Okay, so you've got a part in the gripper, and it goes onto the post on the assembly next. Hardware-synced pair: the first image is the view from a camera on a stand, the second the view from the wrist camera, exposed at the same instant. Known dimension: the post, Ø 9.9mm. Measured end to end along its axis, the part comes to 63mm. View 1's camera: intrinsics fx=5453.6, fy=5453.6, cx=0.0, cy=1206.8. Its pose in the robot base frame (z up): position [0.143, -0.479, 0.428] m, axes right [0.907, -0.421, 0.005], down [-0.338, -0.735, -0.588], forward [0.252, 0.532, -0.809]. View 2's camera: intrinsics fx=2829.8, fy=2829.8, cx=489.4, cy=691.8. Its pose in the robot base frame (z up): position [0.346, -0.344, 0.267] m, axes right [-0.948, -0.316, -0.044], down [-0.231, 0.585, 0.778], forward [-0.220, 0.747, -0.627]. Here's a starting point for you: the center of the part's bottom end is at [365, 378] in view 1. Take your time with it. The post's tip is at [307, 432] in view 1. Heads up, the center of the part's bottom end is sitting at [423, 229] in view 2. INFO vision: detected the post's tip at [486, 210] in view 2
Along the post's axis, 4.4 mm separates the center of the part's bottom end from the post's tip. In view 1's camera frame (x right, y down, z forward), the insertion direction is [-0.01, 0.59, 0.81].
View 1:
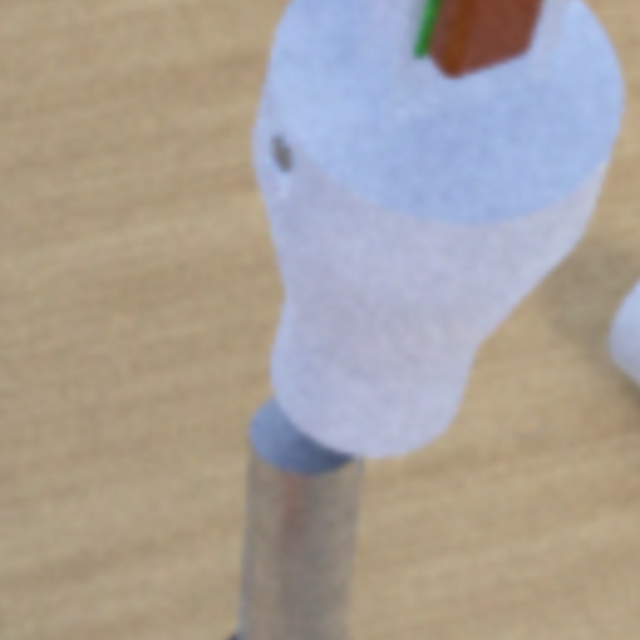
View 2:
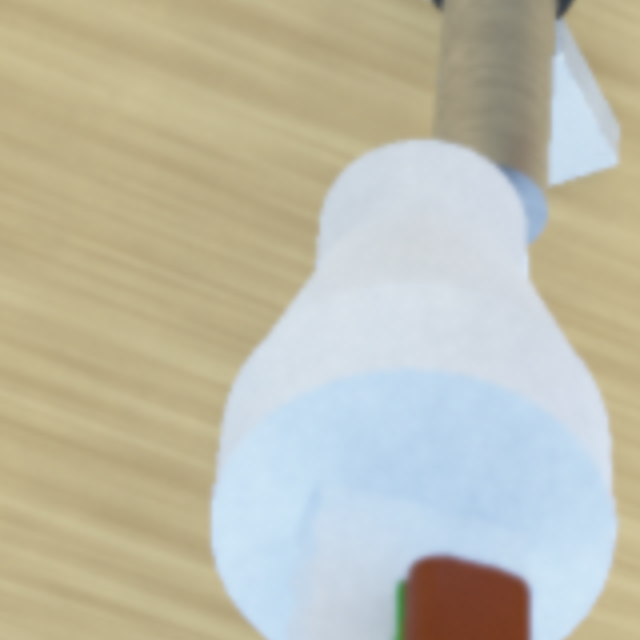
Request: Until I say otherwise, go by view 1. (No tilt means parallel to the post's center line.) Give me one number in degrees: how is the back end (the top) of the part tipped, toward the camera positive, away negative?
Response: +9°
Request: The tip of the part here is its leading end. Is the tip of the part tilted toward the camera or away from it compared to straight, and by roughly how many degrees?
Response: Away from the camera, 9°
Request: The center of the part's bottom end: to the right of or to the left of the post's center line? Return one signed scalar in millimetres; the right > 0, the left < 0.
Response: +4.5
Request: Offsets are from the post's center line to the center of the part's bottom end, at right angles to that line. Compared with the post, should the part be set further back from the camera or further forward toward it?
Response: Further forward
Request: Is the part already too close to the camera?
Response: No
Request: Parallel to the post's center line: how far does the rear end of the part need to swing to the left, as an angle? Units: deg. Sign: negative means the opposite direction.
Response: +6
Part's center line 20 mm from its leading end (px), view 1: [405, 234]
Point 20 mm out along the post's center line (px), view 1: [320, 260]
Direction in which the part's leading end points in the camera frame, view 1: [-0.10, 0.45, 0.89]
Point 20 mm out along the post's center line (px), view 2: [474, 386]
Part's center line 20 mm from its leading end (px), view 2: [418, 371]
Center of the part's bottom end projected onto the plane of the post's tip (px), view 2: [426, 192]
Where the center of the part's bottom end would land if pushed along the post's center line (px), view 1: [362, 415]
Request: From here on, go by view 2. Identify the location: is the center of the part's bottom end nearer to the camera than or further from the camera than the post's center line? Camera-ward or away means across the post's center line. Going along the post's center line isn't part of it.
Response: Nearer
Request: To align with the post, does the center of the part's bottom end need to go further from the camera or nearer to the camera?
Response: Further
